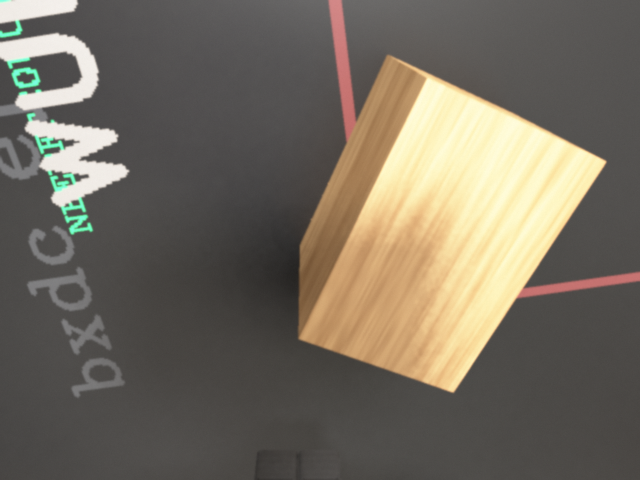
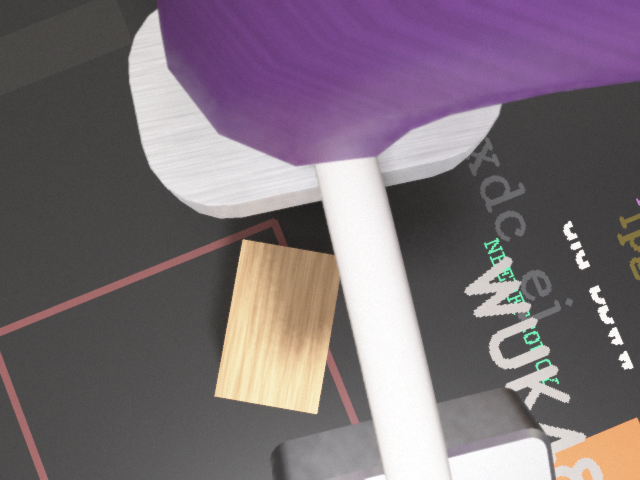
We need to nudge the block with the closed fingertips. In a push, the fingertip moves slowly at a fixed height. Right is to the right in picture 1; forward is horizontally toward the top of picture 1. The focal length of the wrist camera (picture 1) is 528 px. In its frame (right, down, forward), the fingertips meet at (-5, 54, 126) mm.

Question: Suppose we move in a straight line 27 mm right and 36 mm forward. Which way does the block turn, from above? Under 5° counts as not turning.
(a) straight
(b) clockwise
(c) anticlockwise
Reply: c

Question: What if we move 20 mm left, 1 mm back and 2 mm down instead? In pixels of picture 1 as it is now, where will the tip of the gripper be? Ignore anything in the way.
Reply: (214, 467)

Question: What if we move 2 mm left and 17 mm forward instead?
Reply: (288, 411)

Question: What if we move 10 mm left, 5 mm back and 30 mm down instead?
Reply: (265, 399)
